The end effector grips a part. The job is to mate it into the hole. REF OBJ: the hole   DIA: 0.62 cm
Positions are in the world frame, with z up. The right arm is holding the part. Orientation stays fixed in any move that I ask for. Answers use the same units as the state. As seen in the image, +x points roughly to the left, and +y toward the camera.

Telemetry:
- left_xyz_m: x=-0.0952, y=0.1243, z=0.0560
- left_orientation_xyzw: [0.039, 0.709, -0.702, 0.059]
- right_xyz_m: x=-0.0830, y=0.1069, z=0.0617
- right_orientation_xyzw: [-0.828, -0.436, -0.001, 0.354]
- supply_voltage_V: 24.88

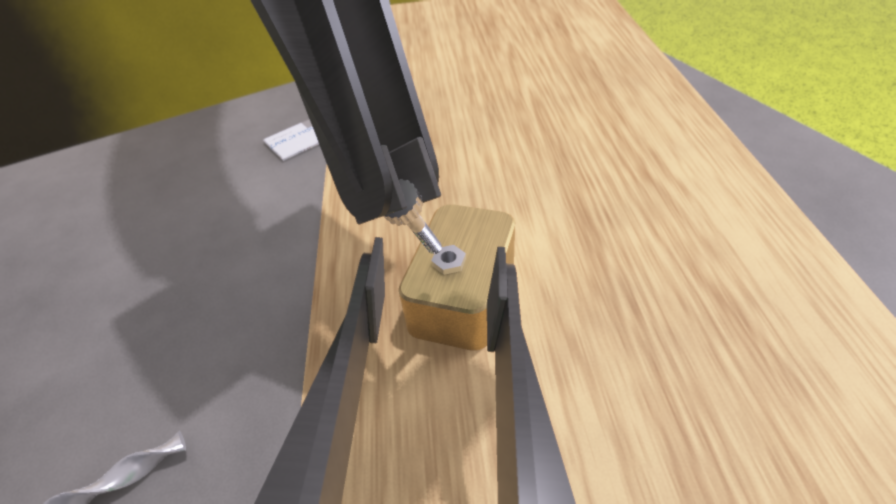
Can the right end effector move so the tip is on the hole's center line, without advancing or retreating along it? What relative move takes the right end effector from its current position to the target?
x=-0.0024, y=-0.0125, z=0.0000

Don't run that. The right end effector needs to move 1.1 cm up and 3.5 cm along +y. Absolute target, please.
x=-0.0830, y=0.1419, z=0.0727
